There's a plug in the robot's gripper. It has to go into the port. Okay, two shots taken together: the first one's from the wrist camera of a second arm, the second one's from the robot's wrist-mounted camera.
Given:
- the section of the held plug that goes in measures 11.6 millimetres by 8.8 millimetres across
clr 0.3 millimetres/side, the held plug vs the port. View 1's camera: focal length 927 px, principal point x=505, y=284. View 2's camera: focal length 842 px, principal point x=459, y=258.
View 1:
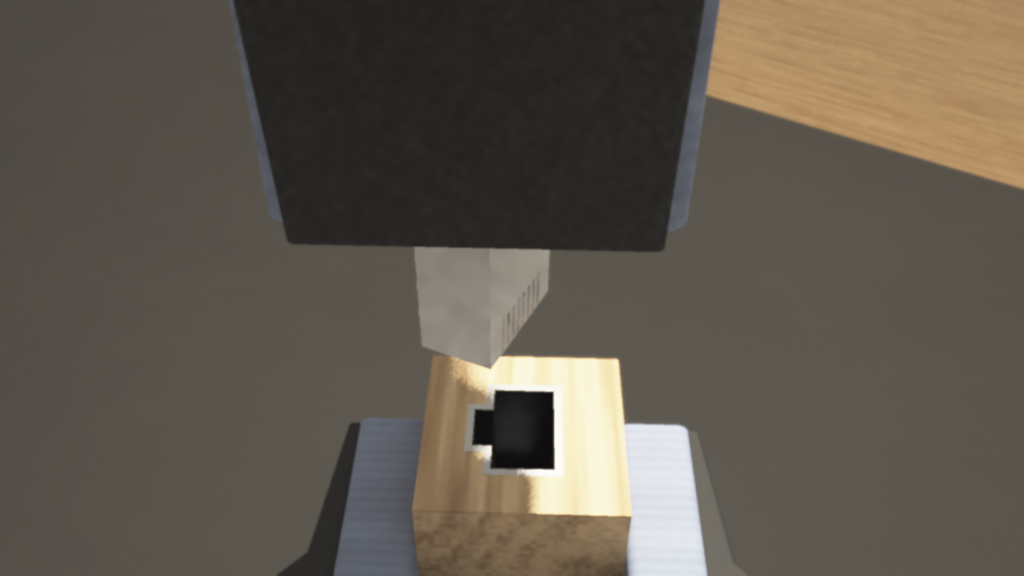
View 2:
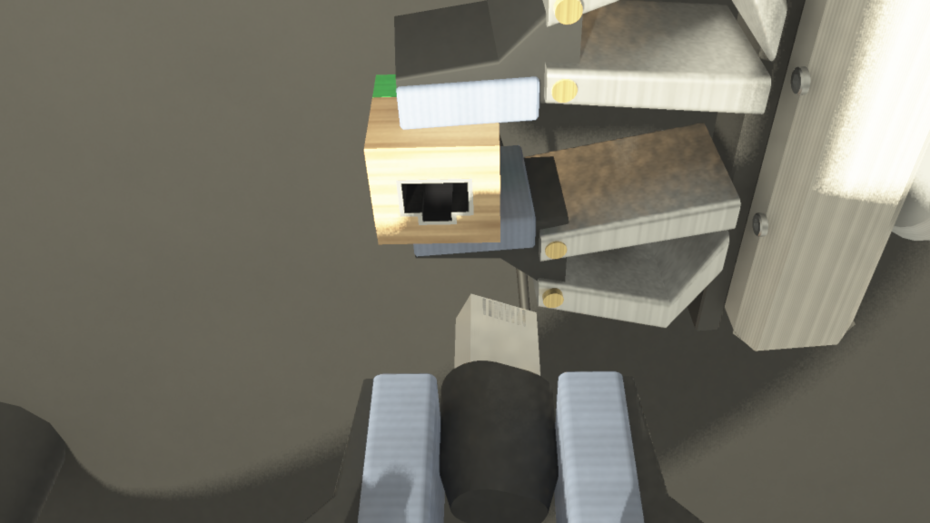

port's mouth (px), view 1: x=523, y=428
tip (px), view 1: x=487, y=319
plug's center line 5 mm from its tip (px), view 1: x=486, y=275
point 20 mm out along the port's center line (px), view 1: x=526, y=294
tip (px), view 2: x=495, y=314
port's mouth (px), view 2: x=435, y=197
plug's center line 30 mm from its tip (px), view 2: x=498, y=475
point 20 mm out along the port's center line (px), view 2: x=431, y=275
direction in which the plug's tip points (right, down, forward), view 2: [0.02, -0.70, 0.71]
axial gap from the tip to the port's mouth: 26 mm
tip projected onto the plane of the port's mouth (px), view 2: x=494, y=210
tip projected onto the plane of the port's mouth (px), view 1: x=489, y=503
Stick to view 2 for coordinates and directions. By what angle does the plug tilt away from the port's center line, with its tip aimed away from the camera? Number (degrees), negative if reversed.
0
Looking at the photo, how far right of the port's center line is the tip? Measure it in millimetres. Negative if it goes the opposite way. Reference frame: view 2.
+11
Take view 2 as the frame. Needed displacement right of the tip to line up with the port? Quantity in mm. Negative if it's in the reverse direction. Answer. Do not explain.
-11
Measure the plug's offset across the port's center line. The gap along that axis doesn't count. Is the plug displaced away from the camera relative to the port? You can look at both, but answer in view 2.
Yes
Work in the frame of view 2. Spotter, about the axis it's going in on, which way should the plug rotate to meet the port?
Counterclockwise
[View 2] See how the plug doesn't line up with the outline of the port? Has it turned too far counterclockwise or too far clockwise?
clockwise
